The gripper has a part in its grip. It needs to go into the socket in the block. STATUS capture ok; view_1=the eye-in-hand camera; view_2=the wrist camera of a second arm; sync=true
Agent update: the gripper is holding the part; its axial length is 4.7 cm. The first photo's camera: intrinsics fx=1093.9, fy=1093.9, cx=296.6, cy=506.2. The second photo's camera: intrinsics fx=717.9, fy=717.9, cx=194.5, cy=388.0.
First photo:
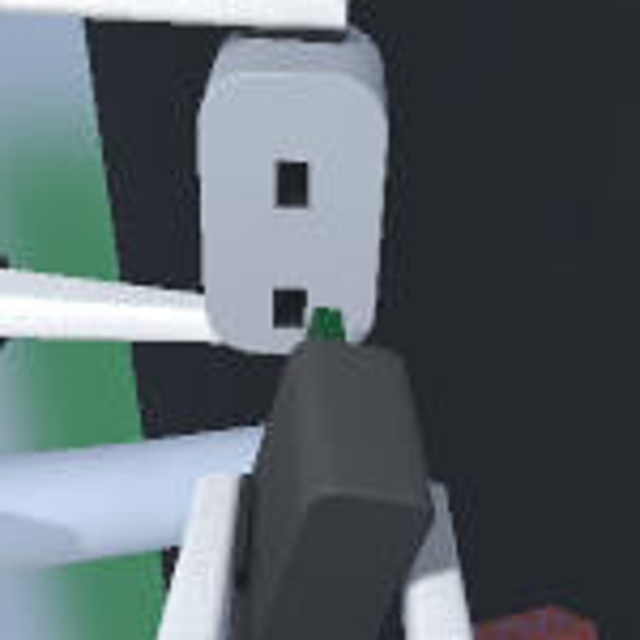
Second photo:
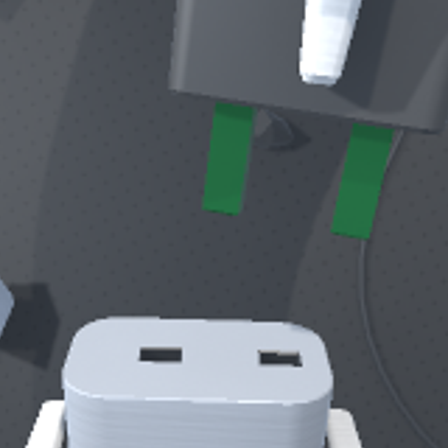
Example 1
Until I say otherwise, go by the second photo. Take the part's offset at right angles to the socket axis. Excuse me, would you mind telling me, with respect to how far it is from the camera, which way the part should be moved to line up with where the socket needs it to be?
Nearer the camera

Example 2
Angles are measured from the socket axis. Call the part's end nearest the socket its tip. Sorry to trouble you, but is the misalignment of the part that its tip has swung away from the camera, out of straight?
No

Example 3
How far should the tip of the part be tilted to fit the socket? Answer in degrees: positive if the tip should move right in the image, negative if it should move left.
+5°

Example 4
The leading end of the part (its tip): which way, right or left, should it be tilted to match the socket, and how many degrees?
Right, 5°

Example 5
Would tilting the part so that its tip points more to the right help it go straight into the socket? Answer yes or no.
yes

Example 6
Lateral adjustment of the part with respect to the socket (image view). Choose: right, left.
Left

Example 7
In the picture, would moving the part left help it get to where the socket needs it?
Yes

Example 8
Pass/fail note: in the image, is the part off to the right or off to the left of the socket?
Off to the right
